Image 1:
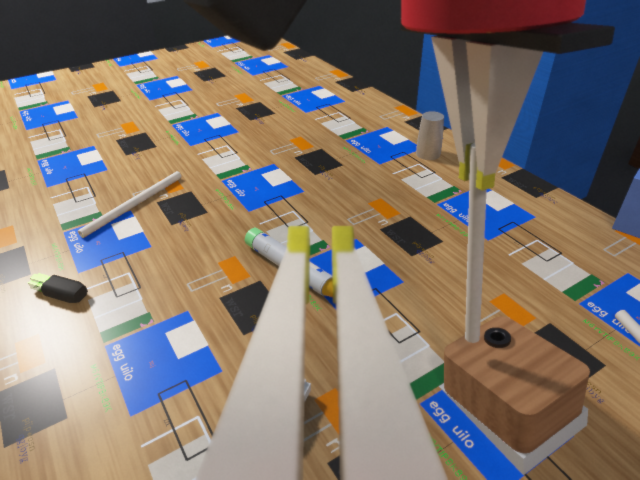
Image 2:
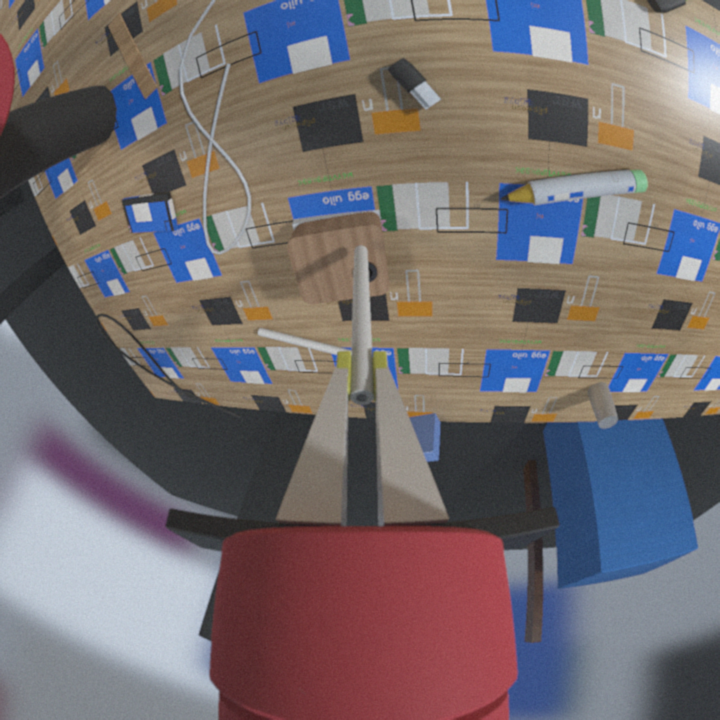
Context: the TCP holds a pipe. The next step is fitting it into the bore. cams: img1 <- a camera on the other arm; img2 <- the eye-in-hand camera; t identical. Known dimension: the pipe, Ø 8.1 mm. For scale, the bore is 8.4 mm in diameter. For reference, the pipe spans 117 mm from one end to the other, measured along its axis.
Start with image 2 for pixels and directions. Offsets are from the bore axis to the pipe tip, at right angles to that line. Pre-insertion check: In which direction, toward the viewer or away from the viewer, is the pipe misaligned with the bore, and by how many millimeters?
Toward the viewer, 21.8 mm
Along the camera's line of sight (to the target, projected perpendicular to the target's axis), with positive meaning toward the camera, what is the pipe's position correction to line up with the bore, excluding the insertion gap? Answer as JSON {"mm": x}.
{"mm": -21.8}
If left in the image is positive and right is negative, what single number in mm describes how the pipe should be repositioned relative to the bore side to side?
-3.2 mm
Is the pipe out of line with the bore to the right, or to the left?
left
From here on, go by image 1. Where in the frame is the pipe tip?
(472, 338)
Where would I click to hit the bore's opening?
(497, 335)
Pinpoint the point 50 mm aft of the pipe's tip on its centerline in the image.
(475, 266)
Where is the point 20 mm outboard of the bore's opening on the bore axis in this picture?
(499, 309)
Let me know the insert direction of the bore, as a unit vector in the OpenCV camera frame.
[0.12, 0.86, 0.50]
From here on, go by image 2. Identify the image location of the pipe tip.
(360, 251)
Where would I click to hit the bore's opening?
(366, 273)
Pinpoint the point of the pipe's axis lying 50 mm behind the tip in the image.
(361, 292)
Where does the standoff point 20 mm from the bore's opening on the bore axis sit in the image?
(366, 288)
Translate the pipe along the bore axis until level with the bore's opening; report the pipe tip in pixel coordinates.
(360, 244)
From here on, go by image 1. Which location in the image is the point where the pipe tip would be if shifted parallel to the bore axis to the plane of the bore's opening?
(471, 351)
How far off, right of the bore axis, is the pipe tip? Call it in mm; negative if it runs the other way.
-14.1
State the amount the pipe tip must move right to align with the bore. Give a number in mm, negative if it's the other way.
14.1
